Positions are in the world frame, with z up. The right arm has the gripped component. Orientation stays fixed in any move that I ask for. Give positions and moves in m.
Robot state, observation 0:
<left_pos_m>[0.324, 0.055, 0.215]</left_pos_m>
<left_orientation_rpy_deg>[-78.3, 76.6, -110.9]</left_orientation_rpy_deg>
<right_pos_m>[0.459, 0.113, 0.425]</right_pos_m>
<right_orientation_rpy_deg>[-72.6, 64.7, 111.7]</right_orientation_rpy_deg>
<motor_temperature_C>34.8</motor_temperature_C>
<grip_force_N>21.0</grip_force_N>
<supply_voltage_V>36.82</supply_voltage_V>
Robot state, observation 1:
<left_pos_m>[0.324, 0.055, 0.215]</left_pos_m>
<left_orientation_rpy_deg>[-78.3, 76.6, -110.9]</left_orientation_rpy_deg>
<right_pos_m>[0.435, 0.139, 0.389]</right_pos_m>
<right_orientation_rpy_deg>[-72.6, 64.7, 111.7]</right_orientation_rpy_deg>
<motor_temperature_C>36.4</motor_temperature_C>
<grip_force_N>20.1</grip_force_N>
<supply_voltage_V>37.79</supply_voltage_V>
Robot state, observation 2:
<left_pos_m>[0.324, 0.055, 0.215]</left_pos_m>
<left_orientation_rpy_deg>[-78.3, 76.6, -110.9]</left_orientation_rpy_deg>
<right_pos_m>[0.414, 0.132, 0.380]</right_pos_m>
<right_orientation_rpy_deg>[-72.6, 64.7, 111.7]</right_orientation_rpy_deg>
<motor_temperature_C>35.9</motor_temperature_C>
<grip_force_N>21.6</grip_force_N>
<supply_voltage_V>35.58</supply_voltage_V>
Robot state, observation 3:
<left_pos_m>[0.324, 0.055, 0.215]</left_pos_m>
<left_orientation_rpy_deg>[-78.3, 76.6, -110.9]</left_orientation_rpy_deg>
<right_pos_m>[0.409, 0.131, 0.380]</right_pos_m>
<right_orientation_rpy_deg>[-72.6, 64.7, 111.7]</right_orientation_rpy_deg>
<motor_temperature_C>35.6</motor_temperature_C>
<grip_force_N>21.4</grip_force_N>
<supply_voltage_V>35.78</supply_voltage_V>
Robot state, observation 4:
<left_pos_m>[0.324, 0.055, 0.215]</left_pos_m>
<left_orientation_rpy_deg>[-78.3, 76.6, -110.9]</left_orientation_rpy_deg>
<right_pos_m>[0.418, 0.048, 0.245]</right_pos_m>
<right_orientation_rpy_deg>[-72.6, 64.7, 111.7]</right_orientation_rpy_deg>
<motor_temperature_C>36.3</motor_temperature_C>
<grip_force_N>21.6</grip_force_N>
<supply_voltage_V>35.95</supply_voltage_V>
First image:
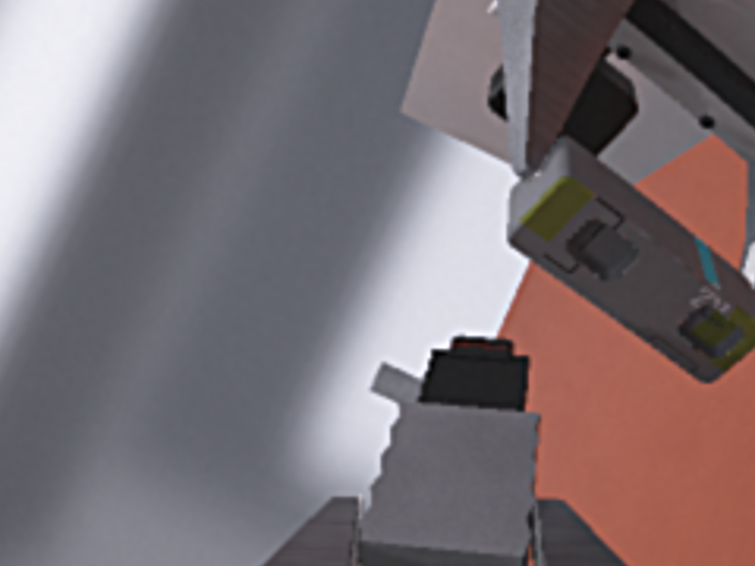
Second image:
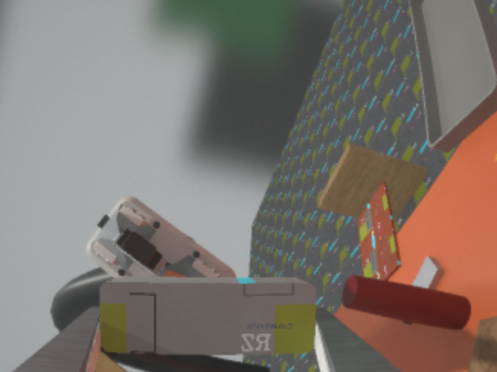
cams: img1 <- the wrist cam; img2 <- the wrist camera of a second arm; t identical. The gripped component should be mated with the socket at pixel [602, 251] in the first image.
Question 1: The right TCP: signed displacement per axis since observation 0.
[-0.041, -0.065, -0.180]
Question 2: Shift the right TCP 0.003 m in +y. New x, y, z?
[0.418, 0.051, 0.245]
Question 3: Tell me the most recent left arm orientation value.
[-78.3, 76.6, -110.9]
